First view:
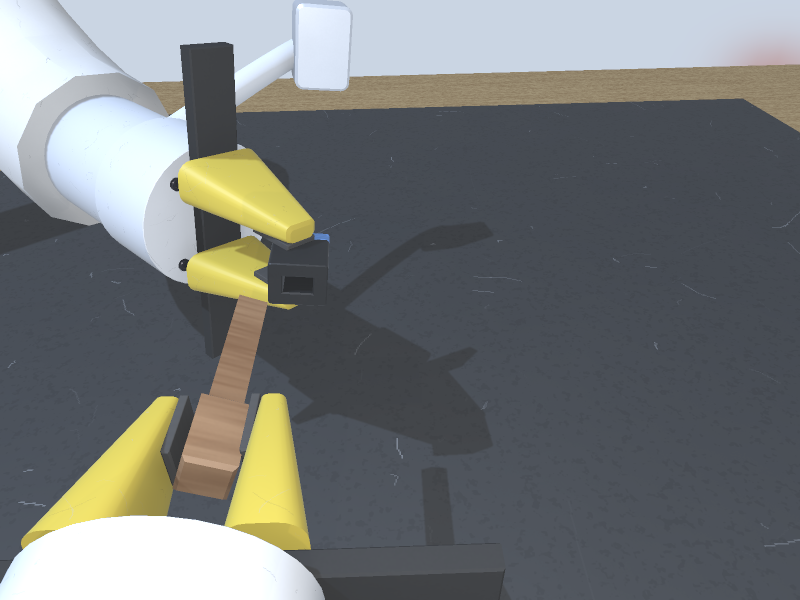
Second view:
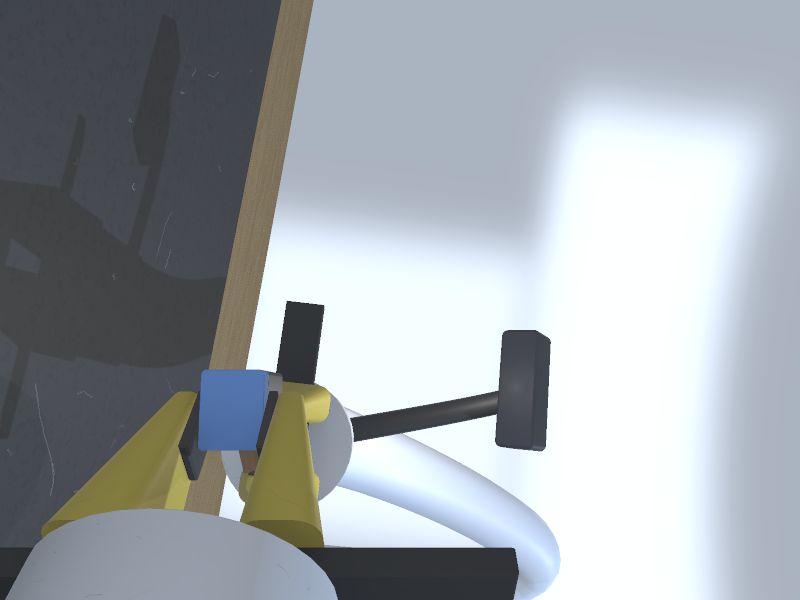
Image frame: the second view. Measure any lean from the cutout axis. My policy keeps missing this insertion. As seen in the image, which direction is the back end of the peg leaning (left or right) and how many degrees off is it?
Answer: Left, 3 degrees
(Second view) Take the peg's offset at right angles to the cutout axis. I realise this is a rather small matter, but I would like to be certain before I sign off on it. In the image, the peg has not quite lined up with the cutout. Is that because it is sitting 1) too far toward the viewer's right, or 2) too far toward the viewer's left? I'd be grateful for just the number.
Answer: 2
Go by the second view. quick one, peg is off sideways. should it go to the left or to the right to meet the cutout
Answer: to the right
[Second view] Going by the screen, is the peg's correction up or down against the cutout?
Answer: The correction is up on the screen.
